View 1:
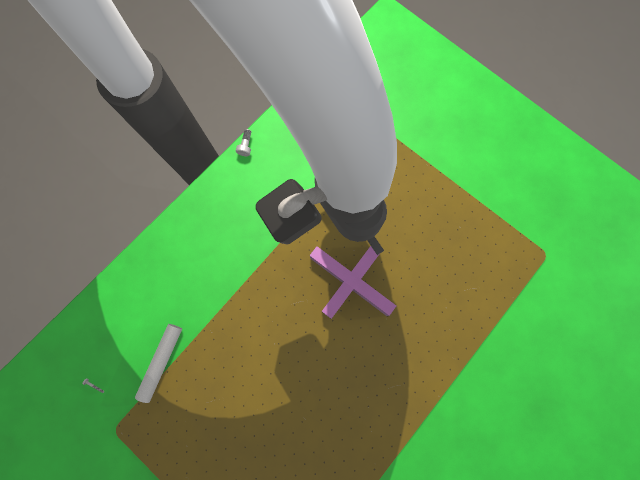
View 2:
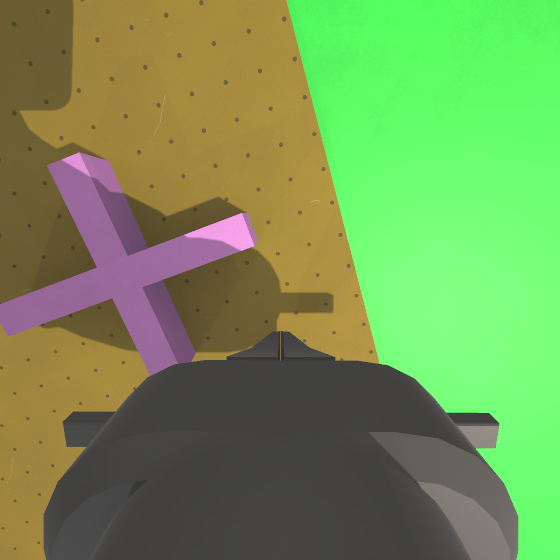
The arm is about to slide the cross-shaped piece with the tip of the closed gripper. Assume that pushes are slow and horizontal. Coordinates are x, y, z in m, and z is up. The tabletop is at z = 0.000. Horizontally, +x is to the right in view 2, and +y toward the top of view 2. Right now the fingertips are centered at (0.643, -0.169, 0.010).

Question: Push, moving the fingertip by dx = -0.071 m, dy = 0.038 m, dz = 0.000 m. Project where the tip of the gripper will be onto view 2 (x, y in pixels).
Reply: (127, 268)

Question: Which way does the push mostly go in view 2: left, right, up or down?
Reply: left

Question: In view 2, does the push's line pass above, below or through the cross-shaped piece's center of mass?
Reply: Through it

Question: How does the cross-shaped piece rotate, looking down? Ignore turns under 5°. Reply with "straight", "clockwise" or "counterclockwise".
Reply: straight
